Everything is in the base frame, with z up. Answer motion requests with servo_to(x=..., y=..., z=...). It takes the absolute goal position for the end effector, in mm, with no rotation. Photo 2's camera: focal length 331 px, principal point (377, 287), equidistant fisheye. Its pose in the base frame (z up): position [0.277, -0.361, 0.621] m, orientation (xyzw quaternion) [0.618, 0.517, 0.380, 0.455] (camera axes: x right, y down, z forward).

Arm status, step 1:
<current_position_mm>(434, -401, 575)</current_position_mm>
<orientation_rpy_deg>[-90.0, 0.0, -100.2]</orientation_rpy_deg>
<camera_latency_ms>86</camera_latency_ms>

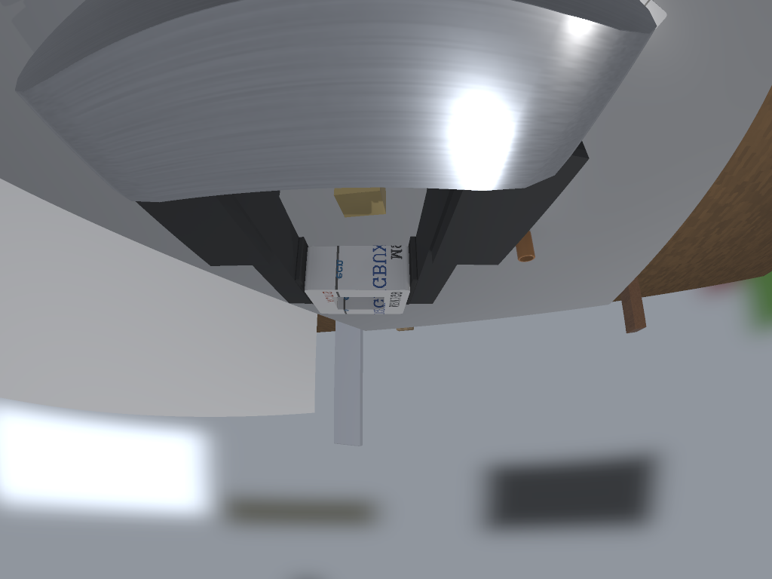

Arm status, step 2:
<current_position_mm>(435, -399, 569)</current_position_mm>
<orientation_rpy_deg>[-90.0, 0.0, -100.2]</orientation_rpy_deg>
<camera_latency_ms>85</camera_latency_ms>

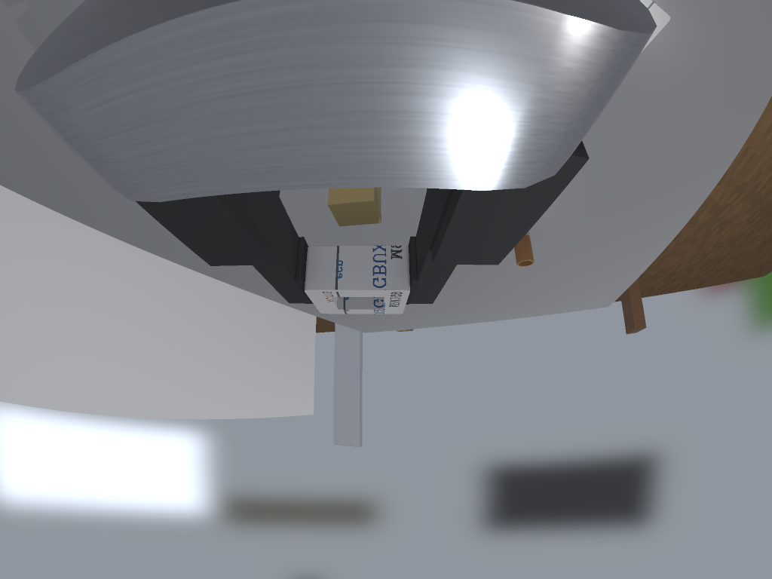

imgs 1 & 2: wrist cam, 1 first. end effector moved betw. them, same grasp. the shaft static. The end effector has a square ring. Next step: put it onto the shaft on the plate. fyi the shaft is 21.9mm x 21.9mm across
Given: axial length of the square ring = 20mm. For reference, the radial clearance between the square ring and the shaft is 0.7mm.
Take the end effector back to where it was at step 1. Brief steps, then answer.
Now at (435, -399, 569)
Move by (-1, -2, 6)
x: 435 - 1 = 434
y: -399 - 2 = -401
z: 569 + 6 = 575
So: servo_to(x=434, y=-401, z=575)
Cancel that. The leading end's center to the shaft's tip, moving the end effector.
servo_to(x=421, y=-398, z=549)
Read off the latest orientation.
[-90.0, 0.0, -100.2]
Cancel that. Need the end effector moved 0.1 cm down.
servo_to(x=435, y=-399, z=568)
